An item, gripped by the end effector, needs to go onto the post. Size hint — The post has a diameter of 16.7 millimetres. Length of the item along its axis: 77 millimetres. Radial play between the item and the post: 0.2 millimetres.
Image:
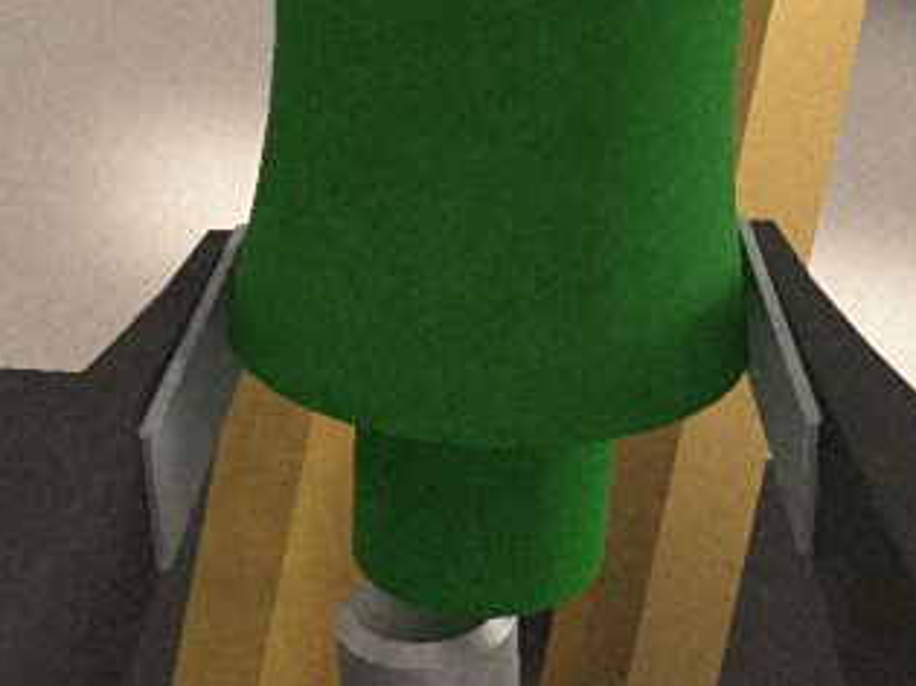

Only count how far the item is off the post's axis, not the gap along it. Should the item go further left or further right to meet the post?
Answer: left
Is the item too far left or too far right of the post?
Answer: right
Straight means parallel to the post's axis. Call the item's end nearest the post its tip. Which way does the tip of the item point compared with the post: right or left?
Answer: Left
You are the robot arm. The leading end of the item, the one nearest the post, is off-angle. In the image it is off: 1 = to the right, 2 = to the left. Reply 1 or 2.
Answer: 2
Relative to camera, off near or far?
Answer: Far
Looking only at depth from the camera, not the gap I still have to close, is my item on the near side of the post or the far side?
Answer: It's on the far side.
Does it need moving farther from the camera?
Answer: No.
